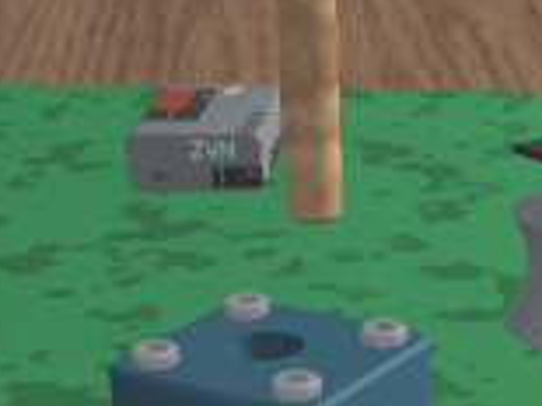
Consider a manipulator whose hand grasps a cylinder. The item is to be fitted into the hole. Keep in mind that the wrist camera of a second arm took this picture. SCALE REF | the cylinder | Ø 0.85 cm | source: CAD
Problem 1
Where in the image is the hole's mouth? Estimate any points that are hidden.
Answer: (265, 345)

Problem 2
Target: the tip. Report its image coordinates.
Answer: (313, 216)

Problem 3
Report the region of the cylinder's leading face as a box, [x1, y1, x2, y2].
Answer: [291, 209, 335, 224]

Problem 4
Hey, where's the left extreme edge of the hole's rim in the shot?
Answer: (225, 347)

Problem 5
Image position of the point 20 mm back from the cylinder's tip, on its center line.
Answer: (308, 83)

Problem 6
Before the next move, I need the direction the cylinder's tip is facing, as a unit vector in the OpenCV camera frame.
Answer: [0.02, 0.88, 0.48]

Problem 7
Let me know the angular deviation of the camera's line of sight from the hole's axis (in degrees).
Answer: 69

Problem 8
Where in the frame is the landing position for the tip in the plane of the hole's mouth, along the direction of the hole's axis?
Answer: (315, 257)

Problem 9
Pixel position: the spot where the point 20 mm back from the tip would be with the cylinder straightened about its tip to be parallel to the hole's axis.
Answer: (307, 82)

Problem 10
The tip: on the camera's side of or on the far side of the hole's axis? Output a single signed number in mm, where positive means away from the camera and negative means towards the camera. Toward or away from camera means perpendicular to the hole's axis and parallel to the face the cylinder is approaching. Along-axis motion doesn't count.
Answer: 35.4

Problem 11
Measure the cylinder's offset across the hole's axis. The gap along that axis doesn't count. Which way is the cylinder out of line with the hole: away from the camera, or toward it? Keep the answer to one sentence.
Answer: It is out of line away from the camera.

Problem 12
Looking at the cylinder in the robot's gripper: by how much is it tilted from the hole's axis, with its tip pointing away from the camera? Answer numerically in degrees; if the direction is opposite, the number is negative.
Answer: 2

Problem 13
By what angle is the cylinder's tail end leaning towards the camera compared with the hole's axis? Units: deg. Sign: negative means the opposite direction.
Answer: 2

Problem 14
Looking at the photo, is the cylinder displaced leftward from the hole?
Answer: No

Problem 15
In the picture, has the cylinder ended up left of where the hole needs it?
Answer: No
